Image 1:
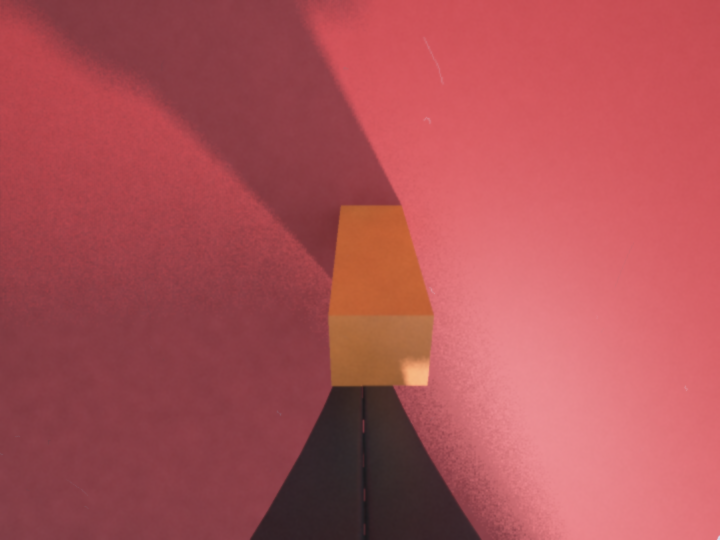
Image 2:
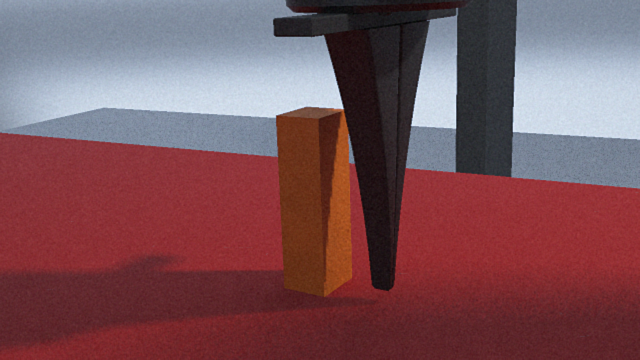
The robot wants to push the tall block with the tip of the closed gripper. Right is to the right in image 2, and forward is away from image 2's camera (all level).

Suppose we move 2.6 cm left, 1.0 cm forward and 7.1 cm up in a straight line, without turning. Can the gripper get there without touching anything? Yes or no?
No
